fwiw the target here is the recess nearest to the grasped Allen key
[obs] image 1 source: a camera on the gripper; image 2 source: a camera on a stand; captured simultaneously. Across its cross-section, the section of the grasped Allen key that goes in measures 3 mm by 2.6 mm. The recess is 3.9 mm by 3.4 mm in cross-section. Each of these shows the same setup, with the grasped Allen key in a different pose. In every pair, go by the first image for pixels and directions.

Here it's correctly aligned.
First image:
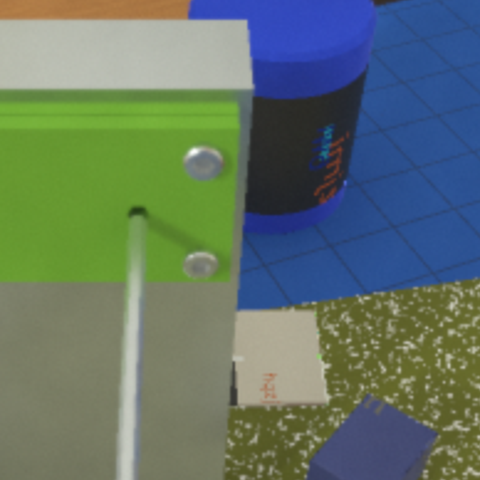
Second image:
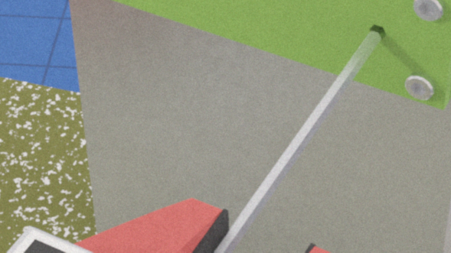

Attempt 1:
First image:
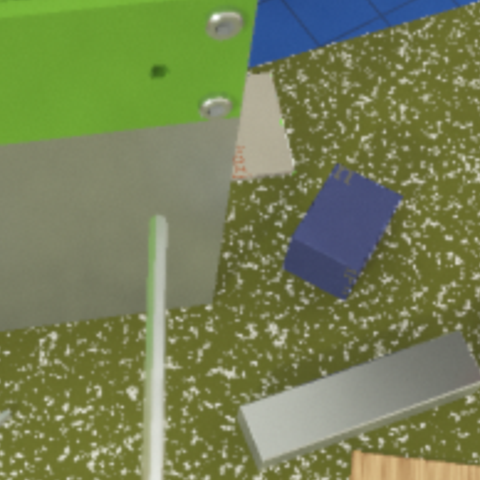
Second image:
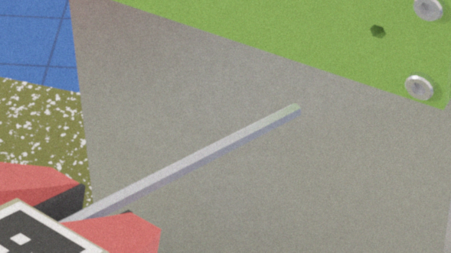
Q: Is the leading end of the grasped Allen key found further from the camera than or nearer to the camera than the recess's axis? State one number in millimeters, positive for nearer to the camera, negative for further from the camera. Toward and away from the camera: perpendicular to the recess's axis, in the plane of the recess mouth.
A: 0.7

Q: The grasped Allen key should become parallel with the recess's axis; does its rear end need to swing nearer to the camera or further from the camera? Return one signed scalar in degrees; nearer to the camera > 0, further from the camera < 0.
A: -20.2
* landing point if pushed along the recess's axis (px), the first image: [133, 74]
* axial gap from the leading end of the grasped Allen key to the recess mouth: 30.1 mm
